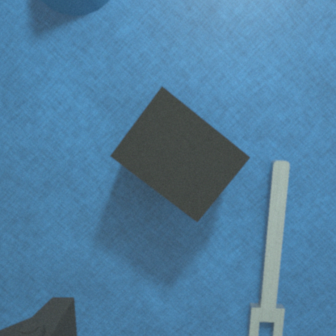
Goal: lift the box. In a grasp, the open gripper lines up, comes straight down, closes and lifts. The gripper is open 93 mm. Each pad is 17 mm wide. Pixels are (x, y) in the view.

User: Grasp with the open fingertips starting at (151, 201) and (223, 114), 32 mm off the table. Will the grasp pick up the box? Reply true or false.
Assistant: true
